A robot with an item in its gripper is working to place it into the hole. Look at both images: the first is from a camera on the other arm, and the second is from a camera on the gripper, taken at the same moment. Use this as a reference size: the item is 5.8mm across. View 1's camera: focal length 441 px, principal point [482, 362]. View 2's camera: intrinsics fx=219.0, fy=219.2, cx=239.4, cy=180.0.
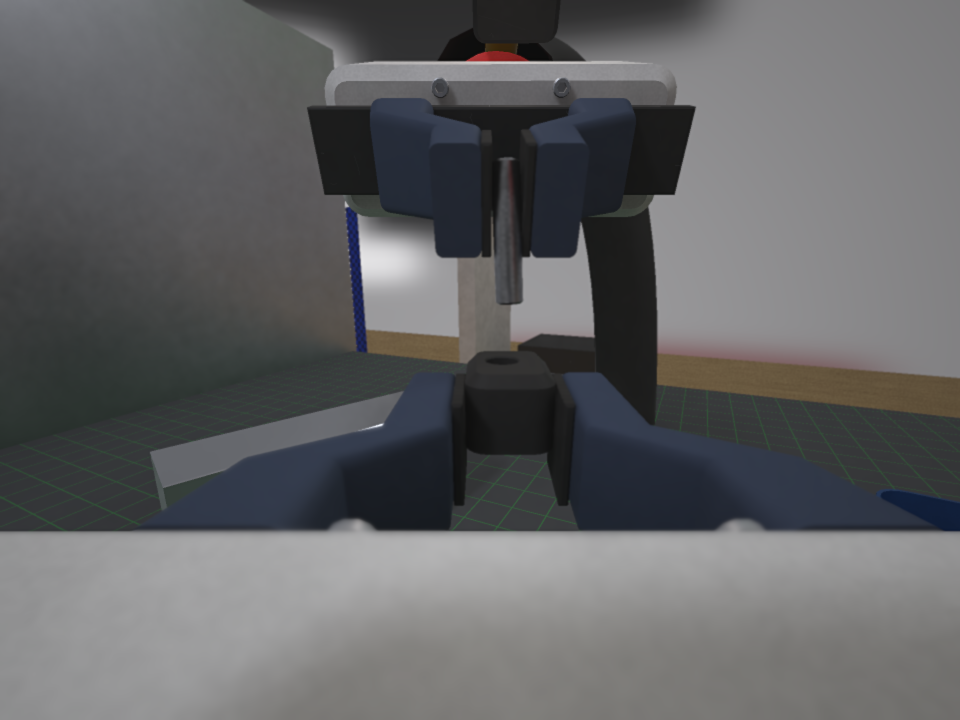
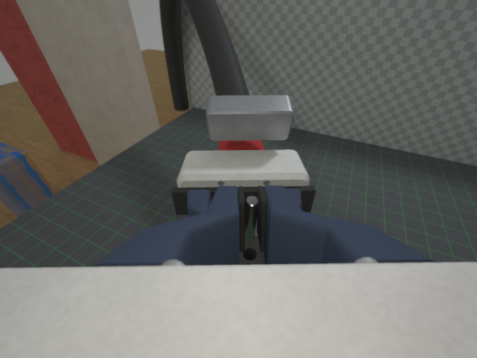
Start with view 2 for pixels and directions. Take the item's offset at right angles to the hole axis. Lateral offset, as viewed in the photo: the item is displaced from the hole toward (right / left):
Left
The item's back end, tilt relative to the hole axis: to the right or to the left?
Right
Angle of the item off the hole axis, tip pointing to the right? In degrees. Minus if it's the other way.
-3
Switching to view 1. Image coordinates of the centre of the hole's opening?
[502, 360]
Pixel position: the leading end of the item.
[509, 303]
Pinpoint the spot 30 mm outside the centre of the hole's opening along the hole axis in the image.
[503, 216]
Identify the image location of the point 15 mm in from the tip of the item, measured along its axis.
[507, 229]
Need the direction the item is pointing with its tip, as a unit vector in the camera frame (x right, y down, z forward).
[0.05, 0.97, 0.23]
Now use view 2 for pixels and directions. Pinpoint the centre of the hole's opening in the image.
[249, 253]
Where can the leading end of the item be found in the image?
[247, 239]
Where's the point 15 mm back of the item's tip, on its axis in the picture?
[250, 220]
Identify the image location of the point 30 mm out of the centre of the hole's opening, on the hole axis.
[251, 216]
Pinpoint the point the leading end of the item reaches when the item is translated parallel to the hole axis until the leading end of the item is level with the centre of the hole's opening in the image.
[247, 253]
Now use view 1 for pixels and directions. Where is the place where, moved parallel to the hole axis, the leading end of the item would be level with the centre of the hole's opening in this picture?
[508, 360]
